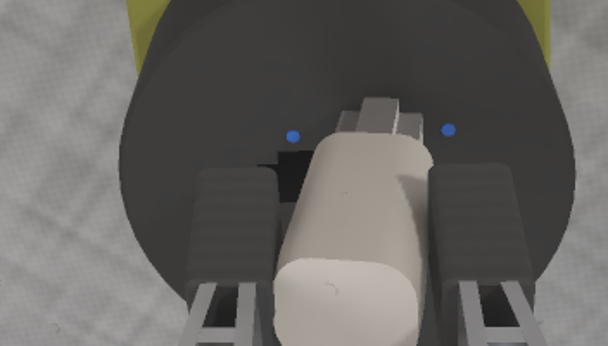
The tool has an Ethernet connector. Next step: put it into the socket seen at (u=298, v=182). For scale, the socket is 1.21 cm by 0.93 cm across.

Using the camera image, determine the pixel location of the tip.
(382, 132)

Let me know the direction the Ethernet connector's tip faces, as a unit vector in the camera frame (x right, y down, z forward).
[0.23, -0.23, 0.95]

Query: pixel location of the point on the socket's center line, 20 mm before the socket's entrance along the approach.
(293, 266)

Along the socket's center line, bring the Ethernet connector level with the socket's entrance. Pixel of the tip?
(381, 120)

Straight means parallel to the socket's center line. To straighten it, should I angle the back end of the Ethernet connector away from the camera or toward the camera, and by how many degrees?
Away from the camera, 9.3 degrees

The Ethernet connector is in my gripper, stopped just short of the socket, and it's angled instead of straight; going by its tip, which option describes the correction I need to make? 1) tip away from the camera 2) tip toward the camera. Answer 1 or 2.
2

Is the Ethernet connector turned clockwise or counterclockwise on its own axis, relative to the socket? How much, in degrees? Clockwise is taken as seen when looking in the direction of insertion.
1.9° clockwise

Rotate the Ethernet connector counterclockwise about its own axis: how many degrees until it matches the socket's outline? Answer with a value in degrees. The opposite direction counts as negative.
1.9

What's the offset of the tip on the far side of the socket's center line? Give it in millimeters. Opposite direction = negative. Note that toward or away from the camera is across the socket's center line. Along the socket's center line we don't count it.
-11.5

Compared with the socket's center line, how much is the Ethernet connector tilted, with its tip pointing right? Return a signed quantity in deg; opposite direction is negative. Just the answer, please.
6.8

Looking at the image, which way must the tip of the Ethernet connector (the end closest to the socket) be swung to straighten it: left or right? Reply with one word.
left
